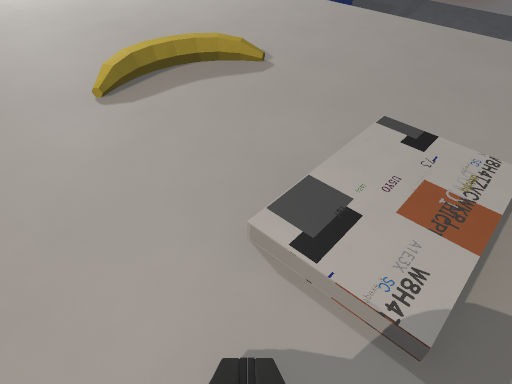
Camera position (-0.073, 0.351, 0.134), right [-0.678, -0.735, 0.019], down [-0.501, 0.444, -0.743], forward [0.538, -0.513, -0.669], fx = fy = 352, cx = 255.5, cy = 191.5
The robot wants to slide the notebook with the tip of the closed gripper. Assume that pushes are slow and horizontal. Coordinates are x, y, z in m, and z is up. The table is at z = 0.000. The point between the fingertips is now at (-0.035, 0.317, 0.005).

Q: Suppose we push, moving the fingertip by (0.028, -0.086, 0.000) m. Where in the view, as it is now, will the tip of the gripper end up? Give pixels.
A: (333, 209)

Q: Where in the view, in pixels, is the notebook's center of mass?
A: (396, 201)

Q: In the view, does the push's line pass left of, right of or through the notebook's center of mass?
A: Left of it

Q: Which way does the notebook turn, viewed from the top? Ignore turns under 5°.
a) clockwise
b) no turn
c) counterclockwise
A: a
